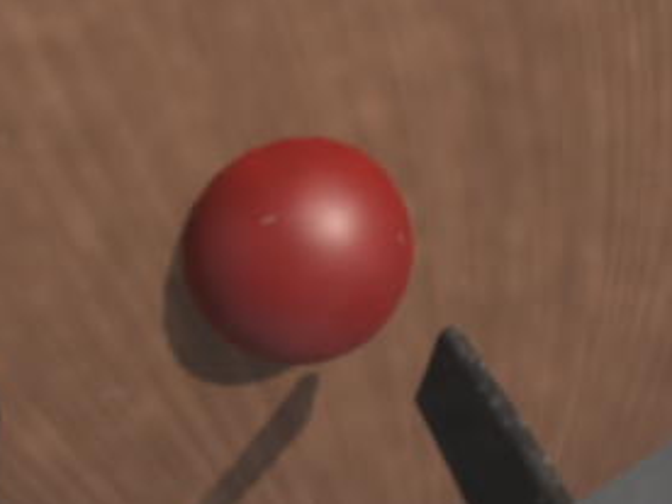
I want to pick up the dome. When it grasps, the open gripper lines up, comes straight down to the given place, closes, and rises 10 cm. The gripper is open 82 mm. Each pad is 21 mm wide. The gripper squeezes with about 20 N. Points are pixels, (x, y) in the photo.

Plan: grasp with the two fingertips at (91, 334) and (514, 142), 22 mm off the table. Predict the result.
It slips out as the fingers close.
